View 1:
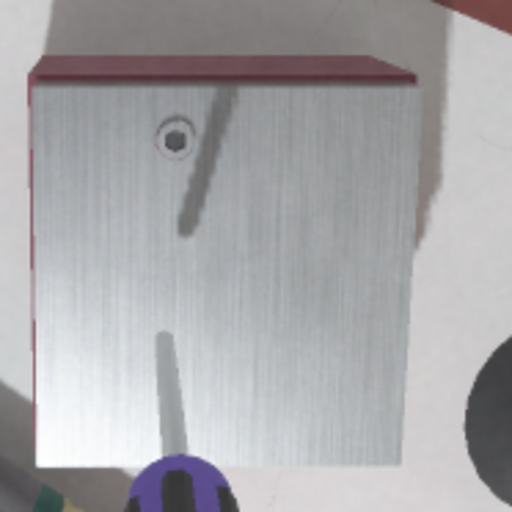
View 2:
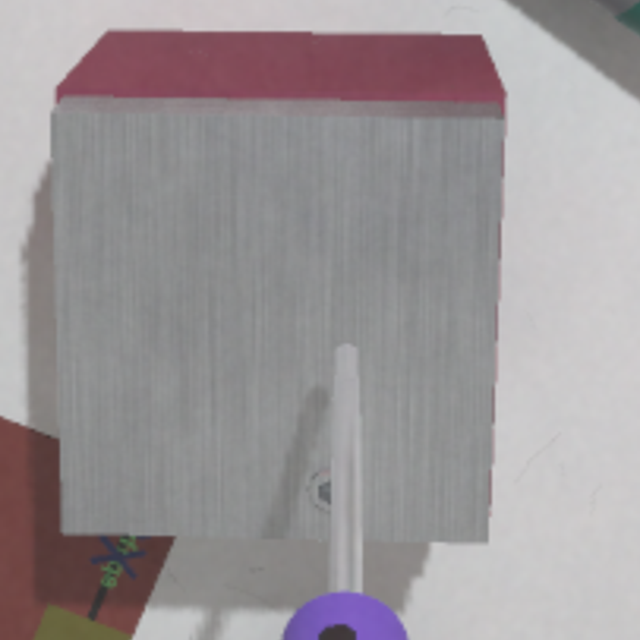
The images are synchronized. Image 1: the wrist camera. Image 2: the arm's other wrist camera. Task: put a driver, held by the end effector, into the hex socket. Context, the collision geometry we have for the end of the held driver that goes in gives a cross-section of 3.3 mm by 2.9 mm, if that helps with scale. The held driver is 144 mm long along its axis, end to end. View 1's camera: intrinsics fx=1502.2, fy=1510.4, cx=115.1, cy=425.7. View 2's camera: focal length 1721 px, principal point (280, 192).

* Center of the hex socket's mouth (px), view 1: (175, 140)
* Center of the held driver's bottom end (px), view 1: (164, 339)
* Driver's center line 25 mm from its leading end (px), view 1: (168, 380)
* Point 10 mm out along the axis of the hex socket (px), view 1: (178, 148)
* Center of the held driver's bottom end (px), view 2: (346, 353)
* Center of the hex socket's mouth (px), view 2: (330, 492)
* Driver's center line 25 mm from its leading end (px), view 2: (346, 425)
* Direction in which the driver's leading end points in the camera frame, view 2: [0.04, -0.26, 0.97]
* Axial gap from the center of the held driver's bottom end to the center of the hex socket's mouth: 19.3 mm
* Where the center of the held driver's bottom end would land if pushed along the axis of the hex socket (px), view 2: (348, 308)
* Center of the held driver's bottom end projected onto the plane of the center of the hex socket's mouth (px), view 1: (160, 312)
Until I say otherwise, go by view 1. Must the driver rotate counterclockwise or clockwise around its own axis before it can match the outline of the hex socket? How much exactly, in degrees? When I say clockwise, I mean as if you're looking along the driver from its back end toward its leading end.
Can't tell exactly from this view: somewhere between 15 degrees clockwise and 17 degrees counterclockwise. I'd look again from closer, or from another side.
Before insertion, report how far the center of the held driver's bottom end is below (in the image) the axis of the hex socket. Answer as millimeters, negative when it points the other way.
29.1
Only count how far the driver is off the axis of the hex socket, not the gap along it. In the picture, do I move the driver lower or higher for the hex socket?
Move it higher in the picture.
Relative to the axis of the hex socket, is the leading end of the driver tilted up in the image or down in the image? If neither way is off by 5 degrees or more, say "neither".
neither
